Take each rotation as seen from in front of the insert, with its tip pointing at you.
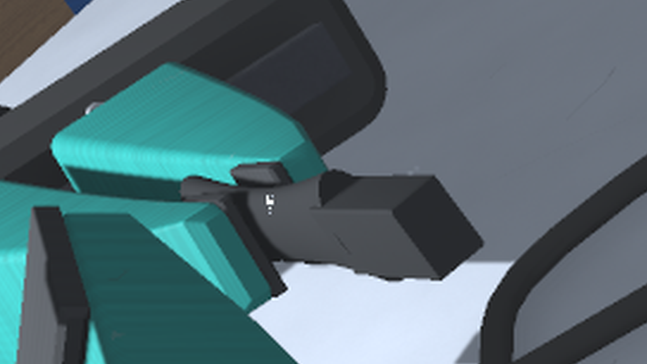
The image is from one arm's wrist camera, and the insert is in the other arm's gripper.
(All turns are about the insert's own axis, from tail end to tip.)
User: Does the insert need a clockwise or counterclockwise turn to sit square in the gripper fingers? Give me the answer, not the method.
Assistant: Clockwise

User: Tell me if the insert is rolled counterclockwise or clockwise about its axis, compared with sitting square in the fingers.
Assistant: Counterclockwise
